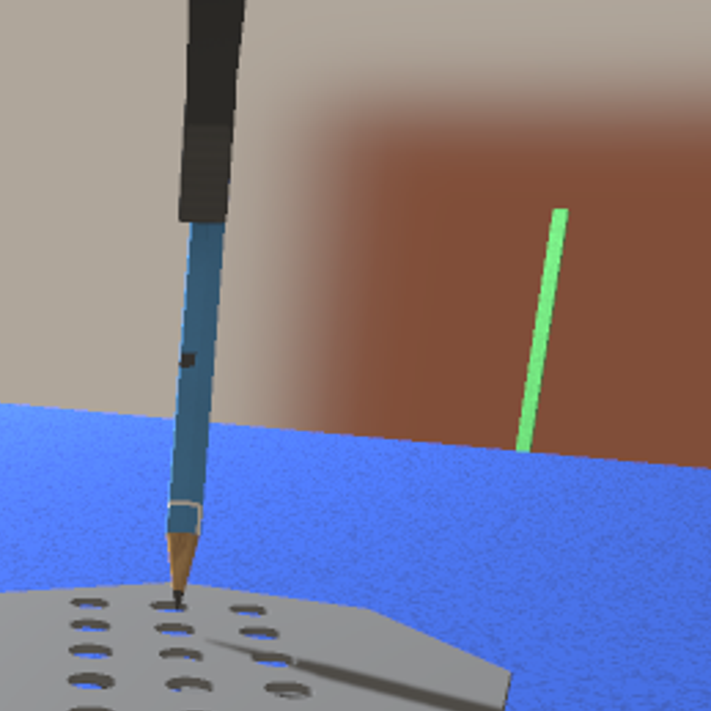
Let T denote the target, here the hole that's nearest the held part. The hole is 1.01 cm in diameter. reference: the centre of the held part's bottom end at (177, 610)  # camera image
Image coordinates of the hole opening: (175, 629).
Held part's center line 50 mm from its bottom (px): (193, 397)
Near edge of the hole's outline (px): (175, 635)
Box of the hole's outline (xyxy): [154, 623, 197, 635]
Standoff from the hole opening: 4.8 mm
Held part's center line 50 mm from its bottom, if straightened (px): (193, 389)
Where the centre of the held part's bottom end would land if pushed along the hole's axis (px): (175, 630)
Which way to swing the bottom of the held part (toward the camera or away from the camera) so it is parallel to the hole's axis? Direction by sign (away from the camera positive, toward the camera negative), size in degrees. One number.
21
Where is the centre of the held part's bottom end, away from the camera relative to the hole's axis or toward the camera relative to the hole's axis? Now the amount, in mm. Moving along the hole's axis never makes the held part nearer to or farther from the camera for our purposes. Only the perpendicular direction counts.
Hard to tell from this view: probably between 9.0 mm toward and 1.0 mm away. I'd look again from closer, or from another side.
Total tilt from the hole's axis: 21°
